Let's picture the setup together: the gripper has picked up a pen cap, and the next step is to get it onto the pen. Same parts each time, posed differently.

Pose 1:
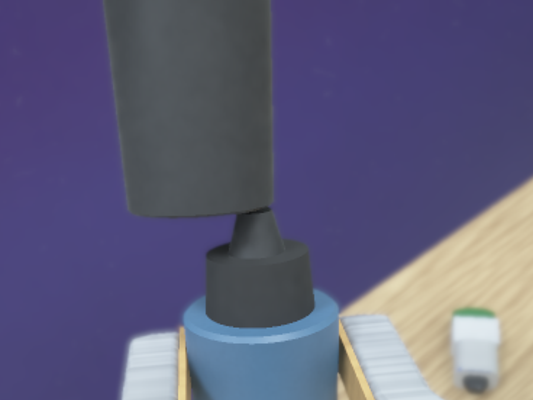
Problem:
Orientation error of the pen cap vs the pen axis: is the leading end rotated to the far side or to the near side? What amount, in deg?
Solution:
Near side, 3°
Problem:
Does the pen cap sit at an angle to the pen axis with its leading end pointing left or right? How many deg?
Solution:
Left, 2°
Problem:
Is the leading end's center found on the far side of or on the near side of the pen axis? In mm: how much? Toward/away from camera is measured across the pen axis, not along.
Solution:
Far side, 2.2 mm

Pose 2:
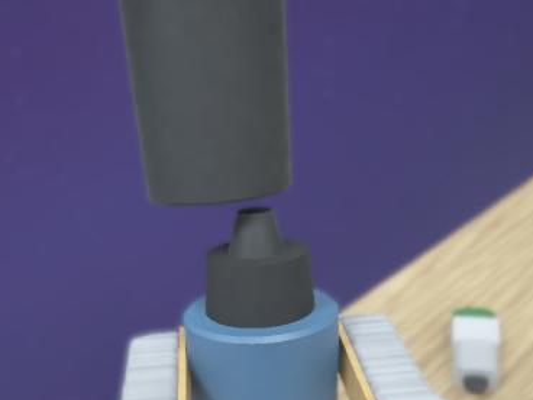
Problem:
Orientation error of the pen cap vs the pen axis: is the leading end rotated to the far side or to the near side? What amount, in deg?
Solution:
0°
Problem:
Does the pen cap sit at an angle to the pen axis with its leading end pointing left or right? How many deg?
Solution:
Right, 1°
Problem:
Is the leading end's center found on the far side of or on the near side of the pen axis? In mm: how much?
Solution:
Far side, 4.1 mm

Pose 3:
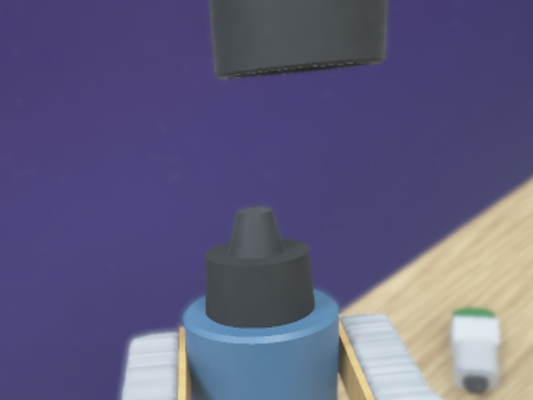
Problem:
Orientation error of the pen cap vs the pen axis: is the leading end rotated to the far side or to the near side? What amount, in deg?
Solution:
0°
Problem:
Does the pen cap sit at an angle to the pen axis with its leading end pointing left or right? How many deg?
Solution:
0°
